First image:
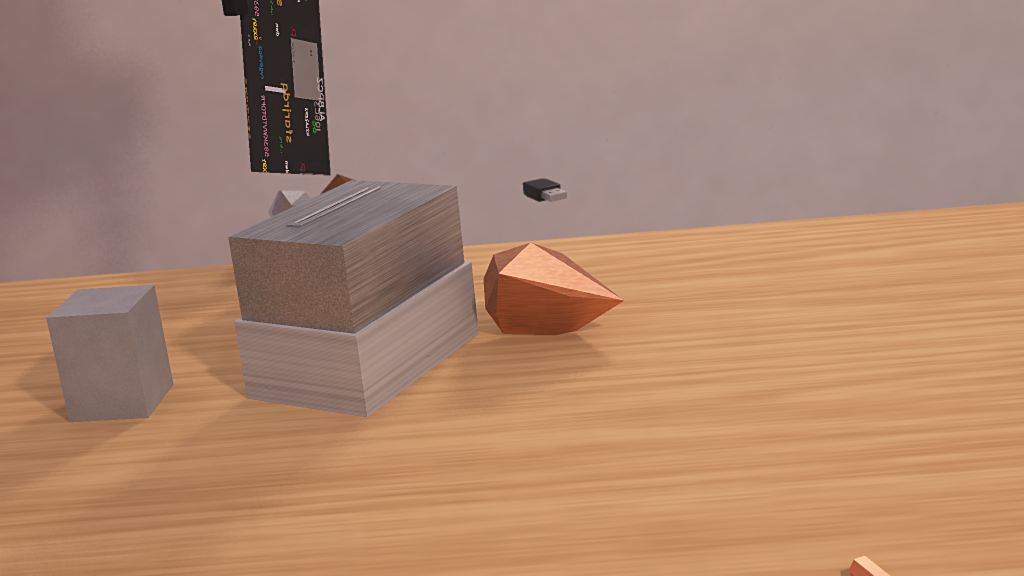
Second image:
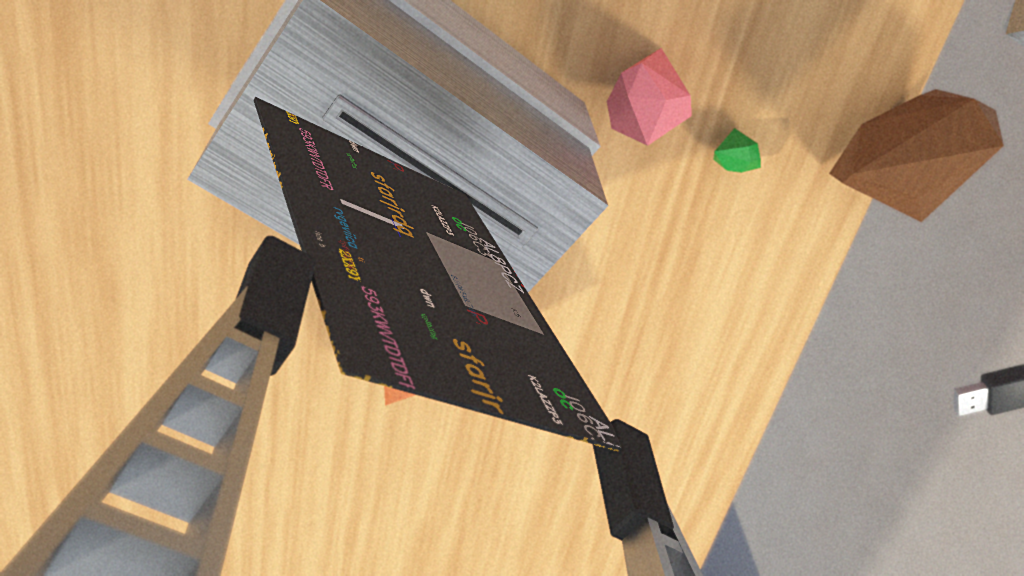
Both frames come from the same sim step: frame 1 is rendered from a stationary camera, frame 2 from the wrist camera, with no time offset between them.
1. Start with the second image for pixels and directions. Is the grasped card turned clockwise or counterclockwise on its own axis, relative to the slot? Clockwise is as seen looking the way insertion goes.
Counterclockwise

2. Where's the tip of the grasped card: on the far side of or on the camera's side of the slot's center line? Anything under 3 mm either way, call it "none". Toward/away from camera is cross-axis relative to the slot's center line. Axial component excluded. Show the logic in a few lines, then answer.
The second image: tip at (367, 150), slot at (435, 177)
The first image: tip at (292, 173), slot at (335, 204)
Let g be the gap along the axis, d the offset away from the second image's camera, and s the offset to the right in the second image
s ≈ -16.1 mm
In the second image it looks -5.3 mm out along the axis: 0.44 g + 0.9 d + 0.08 s = -5.3
In the first image it looks 14.6 mm out along the axis: 0.97 g - 0.03 d + 0.25 s = 14.6
Solving: g = 18.8 mm, d = -13.6 mm
Answer: Camera's side

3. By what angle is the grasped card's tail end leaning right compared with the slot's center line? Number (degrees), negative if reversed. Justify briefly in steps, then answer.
Tip at (367, 150)
50 mm back along its center line: (432, 278)
If it were straight, that would be at (345, 270)
The difference has a component of 87.4 px right
At about 5.79 px/mm, that's 87.4 / 5.79 = 15.1 mm
Its tail end leans asin(15.1 / 50) = 18° that way, so its tip points left
Answer: 18

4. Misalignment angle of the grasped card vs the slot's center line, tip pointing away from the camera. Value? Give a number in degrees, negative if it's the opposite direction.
-2

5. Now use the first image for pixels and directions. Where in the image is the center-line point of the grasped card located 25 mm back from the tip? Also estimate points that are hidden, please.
(288, 113)

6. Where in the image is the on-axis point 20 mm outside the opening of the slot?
(329, 158)

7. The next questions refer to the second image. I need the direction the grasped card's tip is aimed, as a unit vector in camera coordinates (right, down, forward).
[-0.35, -0.57, 0.74]

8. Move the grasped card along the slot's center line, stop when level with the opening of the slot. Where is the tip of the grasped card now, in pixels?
(374, 118)

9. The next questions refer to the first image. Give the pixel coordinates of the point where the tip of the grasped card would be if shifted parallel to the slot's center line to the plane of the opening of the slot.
(299, 217)

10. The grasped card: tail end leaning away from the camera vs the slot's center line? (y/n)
Yes

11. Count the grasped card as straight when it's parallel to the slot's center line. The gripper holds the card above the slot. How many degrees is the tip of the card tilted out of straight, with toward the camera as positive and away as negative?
+17°
